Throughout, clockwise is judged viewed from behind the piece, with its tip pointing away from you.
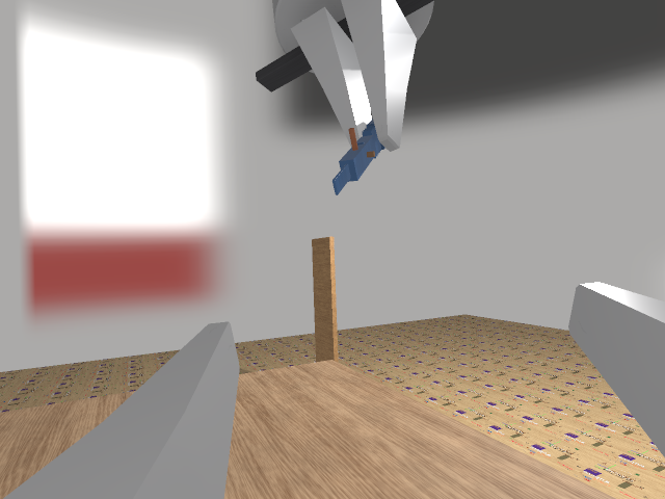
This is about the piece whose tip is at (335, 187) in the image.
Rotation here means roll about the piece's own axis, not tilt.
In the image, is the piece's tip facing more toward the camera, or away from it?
toward

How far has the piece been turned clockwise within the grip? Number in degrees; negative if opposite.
-14
